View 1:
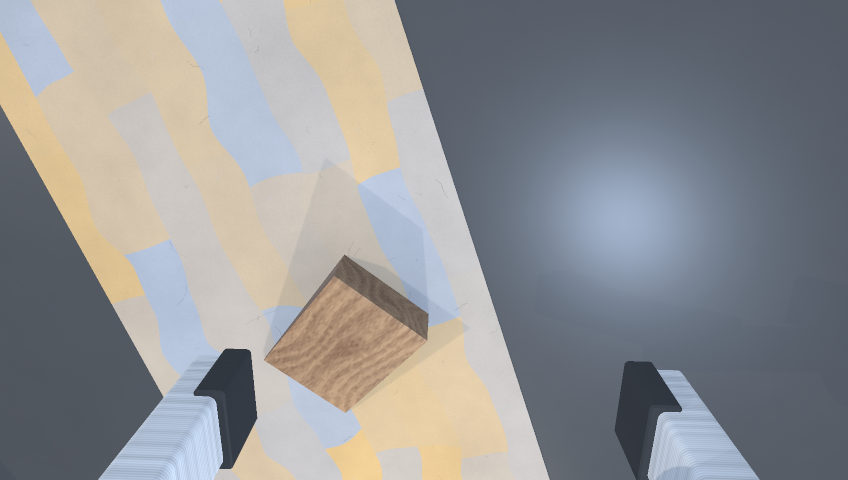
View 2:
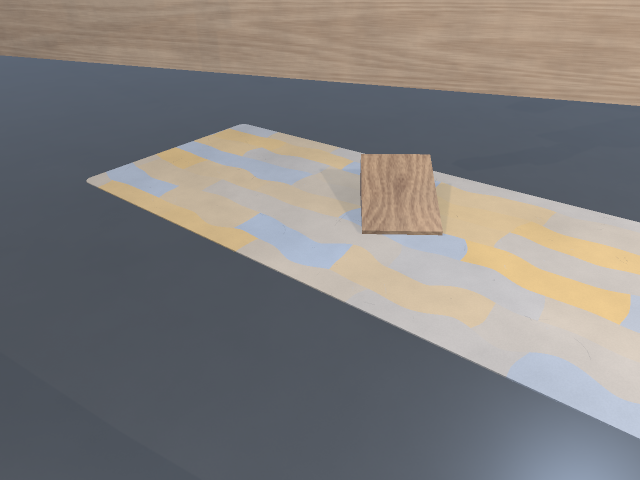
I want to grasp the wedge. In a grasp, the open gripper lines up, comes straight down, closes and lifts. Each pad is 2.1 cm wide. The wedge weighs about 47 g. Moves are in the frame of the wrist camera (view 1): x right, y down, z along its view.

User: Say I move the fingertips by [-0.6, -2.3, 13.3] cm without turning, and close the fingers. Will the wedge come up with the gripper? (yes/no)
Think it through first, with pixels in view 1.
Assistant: Open fingertips: [320, 275] and [518, 281]
Their height above the table: 1.3 cm
Way in: a finger hits the wedge at [315, 298].
Answer: no
